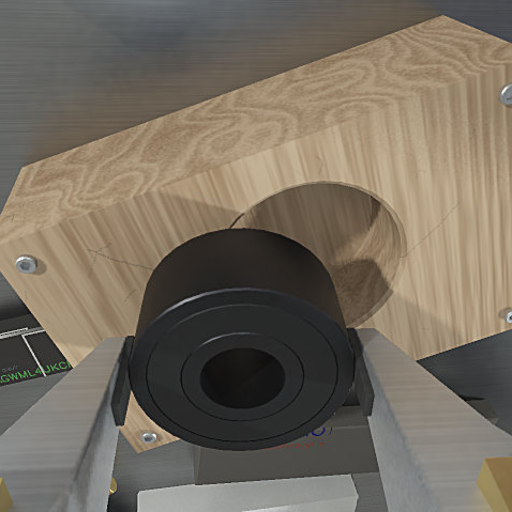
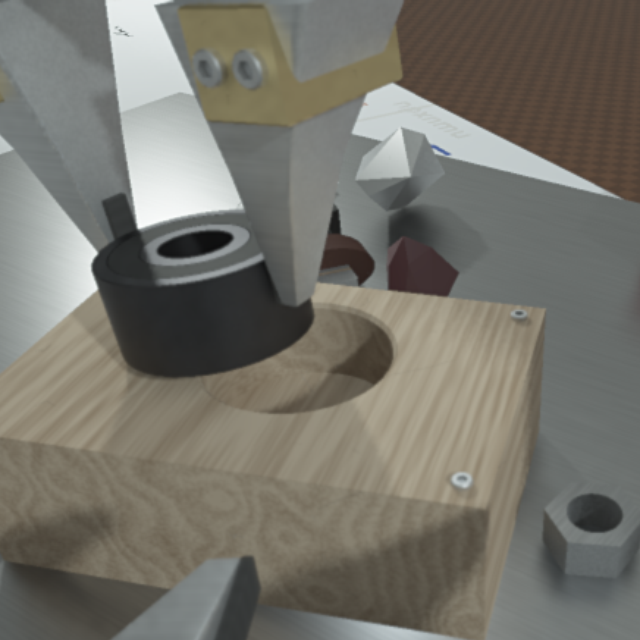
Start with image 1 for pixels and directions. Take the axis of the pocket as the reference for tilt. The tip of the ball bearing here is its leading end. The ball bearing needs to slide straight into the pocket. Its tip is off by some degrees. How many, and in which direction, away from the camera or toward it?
3 degrees, away from the camera.
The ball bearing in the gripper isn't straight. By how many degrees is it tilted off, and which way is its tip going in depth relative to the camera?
3°, tip away from the camera
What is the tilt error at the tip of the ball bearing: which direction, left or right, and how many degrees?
Right, 6°
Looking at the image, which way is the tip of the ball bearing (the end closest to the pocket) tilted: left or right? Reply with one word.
right
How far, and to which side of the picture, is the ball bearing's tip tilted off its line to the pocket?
6° to the right
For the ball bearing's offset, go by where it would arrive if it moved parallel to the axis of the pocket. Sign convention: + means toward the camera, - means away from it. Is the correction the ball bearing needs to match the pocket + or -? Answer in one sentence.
The correction is +.
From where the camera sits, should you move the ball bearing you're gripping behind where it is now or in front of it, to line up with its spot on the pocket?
In front
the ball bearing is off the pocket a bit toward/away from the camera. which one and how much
away, 1 mm
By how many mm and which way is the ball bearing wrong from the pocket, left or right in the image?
17 mm left
